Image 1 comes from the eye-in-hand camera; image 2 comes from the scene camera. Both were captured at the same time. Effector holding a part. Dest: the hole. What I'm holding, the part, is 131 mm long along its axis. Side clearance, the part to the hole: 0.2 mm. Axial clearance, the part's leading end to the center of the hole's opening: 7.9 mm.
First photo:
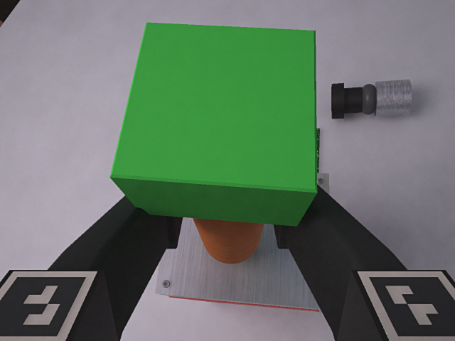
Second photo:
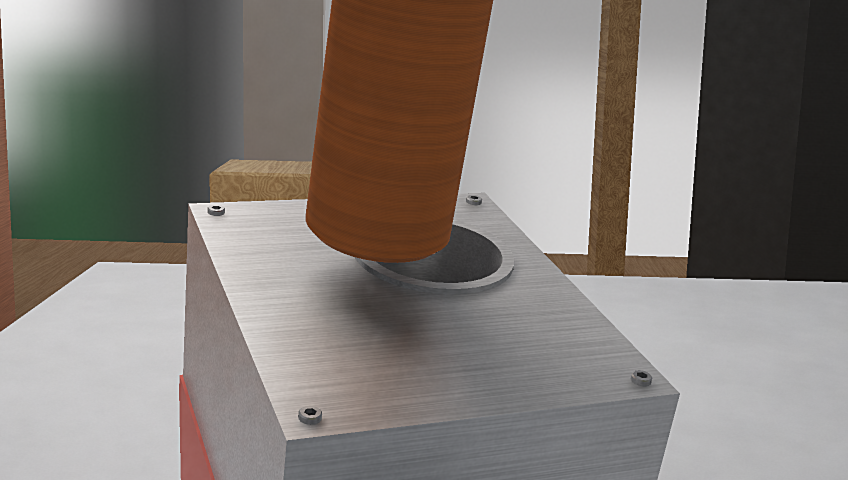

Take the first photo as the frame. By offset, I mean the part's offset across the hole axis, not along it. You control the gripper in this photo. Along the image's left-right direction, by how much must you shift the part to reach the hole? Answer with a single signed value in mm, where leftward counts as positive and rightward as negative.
+4.7 mm
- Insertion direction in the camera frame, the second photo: [-0.12, 0.90, 0.43]
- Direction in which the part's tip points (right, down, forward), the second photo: [-0.16, 0.90, 0.41]
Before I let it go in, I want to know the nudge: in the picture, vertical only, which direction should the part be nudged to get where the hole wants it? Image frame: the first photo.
Up
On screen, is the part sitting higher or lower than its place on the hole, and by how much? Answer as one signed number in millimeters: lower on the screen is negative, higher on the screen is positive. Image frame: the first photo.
-17.2 mm
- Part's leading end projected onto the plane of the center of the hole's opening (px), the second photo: (373, 266)
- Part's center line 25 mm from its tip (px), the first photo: (230, 223)
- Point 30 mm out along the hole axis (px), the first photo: (221, 193)
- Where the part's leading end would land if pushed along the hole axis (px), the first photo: (231, 237)
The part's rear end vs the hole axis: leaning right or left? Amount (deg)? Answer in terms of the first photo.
0.3° left
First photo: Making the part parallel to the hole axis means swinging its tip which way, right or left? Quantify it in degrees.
0.3° left
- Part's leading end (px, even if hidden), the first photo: (231, 235)
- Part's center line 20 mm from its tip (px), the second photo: (390, 147)
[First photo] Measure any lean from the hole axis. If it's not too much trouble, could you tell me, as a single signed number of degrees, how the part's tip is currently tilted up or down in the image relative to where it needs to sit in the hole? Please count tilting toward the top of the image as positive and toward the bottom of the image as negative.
-2.3°
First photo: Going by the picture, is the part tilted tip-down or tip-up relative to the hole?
tip-down
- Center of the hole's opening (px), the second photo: (433, 249)
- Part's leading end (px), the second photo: (376, 234)
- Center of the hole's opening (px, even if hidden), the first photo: (223, 208)
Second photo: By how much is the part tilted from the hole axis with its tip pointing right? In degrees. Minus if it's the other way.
-1.9
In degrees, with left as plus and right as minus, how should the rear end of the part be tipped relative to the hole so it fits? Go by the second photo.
+1.9°
